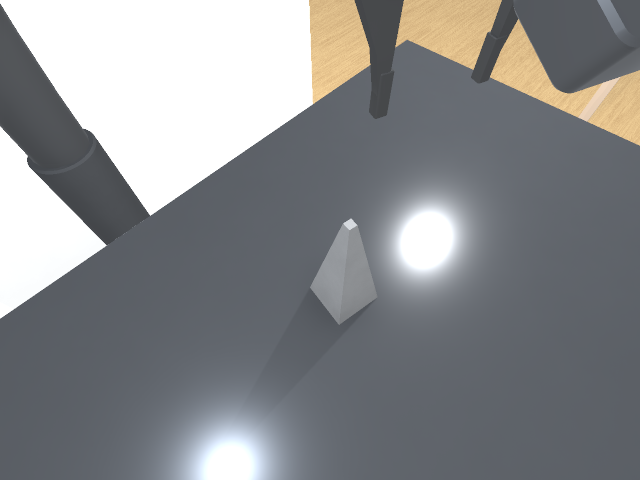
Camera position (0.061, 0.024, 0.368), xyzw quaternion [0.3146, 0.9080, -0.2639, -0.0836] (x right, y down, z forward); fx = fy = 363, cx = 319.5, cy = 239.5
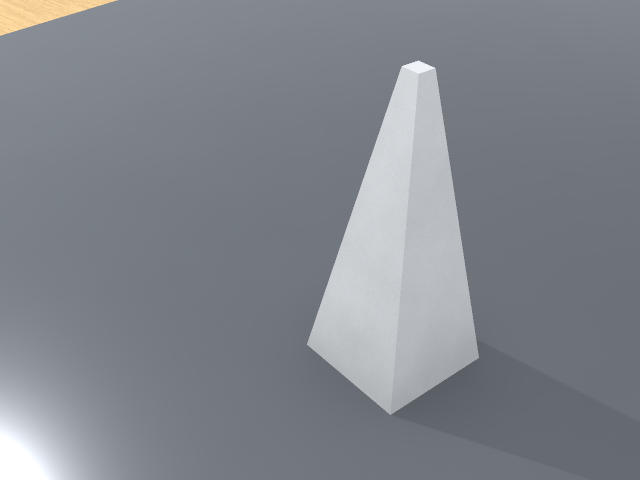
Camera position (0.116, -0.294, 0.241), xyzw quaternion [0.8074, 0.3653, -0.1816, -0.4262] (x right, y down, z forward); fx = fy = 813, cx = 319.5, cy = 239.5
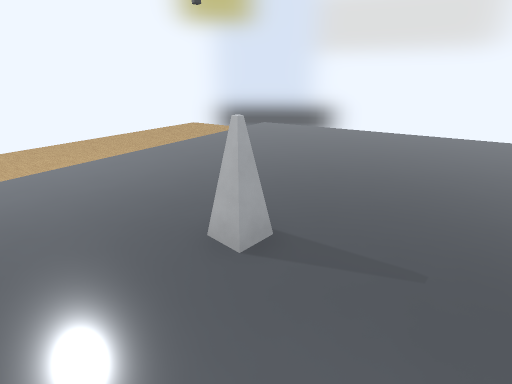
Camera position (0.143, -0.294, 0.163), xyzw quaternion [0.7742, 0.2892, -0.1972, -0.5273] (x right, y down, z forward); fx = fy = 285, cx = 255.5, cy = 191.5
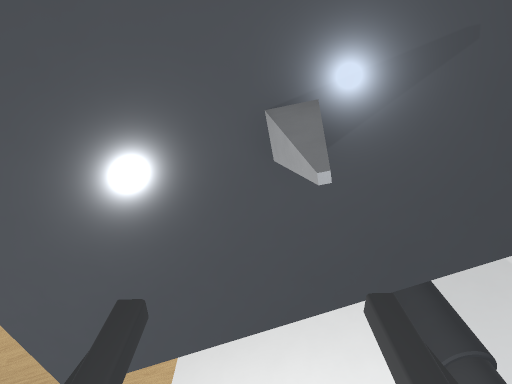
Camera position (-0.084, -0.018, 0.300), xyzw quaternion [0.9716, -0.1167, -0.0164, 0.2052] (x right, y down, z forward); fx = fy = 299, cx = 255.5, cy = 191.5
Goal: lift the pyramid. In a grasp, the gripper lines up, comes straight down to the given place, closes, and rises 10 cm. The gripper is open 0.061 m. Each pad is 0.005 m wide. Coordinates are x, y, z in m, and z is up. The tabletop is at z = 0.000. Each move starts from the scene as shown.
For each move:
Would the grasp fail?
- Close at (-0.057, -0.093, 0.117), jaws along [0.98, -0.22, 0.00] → No
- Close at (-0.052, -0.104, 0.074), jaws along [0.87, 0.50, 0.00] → Yes
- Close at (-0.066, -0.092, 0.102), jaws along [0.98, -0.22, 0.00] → No
